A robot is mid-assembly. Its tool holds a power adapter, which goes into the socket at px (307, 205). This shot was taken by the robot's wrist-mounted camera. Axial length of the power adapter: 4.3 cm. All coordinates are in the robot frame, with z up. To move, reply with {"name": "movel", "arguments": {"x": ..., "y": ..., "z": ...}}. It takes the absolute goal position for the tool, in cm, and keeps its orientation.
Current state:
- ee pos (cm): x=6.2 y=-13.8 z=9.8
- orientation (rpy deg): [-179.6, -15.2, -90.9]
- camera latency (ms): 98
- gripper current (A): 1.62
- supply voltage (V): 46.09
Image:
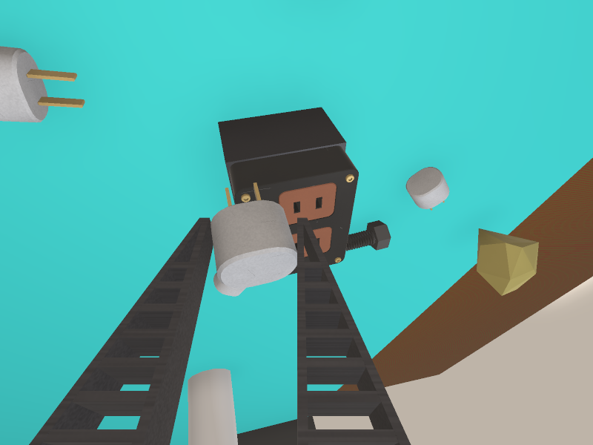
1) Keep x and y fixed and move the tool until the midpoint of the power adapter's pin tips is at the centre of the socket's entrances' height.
{"name": "movel", "arguments": {"x": 6.2, "y": -13.8, "z": 9.1}}

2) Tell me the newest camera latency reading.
98 ms

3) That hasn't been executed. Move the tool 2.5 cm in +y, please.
{"name": "movel", "arguments": {"x": 6.2, "y": -11.3, "z": 9.8}}
